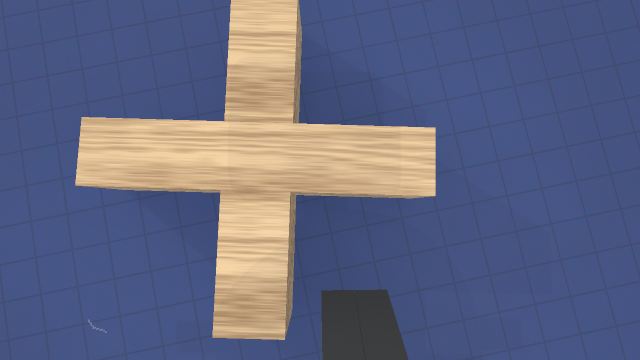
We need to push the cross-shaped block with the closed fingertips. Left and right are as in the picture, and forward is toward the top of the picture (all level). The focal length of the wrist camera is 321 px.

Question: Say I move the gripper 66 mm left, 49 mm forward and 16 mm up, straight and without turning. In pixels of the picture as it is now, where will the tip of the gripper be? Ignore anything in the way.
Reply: (109, 137)

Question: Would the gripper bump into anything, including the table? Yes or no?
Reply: Yes
